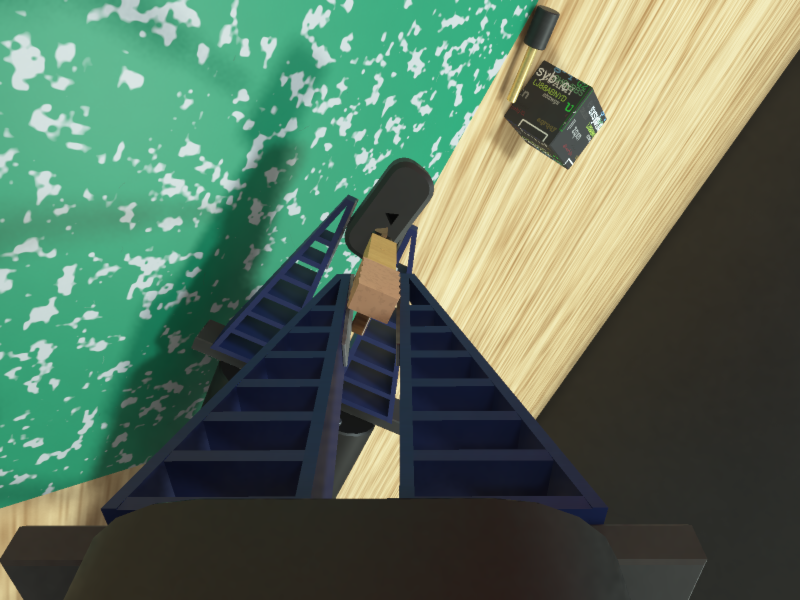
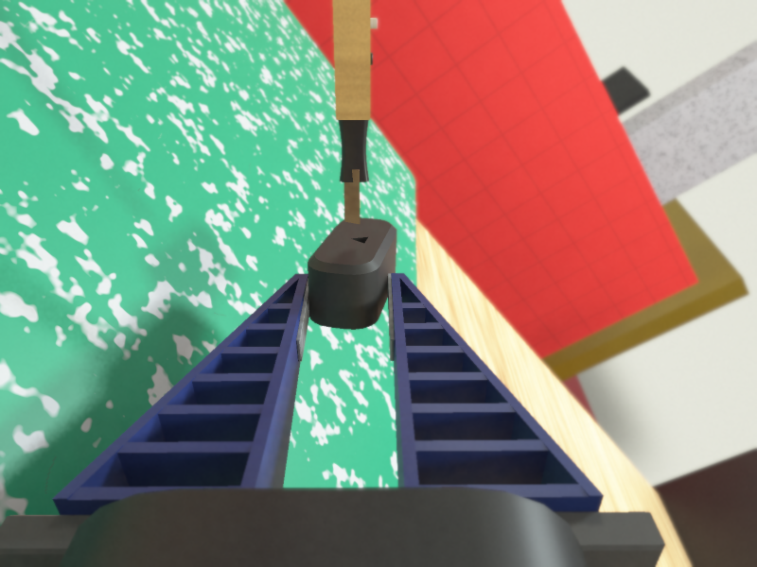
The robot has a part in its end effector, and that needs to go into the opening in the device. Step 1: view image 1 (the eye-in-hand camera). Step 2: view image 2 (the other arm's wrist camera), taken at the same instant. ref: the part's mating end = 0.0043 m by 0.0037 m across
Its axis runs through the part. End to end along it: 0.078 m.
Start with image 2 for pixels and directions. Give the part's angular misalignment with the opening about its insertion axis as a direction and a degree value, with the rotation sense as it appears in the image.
anticlockwise 12.7 deg

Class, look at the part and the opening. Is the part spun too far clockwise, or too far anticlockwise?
anticlockwise

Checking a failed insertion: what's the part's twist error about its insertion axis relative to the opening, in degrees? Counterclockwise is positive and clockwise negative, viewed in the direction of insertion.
12.7°

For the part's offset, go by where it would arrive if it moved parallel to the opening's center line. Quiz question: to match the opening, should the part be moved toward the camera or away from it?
Away from it

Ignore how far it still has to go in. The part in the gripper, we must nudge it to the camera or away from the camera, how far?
Away from the camera, 4.6 mm.

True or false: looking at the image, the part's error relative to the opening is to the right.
False

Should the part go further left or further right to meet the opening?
right
